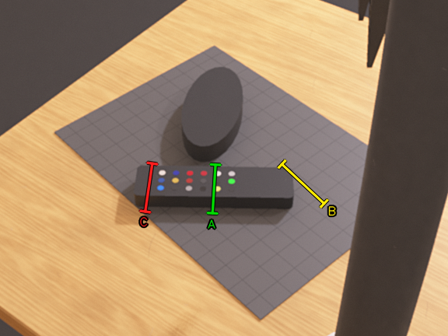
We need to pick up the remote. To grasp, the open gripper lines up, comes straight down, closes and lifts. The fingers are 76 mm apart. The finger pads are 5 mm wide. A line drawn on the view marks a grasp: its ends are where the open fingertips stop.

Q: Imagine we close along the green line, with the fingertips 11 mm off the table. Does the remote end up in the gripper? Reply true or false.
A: true
